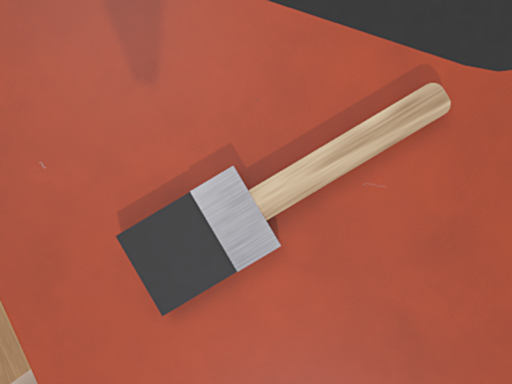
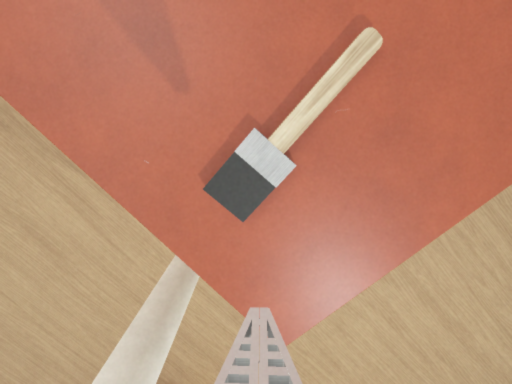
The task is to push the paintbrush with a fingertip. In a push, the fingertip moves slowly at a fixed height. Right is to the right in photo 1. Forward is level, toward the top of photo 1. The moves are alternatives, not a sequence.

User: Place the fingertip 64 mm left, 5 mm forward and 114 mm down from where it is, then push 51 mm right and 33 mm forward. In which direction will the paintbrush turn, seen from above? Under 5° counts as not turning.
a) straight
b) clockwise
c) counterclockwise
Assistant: a

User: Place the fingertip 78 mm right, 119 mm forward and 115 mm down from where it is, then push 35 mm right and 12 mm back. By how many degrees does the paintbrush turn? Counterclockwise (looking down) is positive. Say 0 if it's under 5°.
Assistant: -10

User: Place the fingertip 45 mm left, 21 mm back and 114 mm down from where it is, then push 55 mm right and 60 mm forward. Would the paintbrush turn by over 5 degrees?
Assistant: No

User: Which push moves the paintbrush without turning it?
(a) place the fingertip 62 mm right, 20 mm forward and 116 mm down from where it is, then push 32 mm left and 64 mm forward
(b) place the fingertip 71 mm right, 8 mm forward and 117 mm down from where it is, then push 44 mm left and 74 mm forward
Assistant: (a)

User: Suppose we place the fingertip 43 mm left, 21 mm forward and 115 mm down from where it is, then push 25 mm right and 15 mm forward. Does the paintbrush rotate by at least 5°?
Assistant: No.

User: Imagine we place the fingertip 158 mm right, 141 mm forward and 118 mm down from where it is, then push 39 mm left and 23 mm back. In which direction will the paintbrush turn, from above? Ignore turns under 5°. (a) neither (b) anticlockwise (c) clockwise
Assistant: a

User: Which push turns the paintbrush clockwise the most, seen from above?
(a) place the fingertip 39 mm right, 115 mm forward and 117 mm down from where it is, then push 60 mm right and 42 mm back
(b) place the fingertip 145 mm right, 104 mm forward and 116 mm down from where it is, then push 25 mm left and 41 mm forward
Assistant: (a)

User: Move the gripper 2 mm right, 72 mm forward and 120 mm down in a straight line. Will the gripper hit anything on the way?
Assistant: Yes
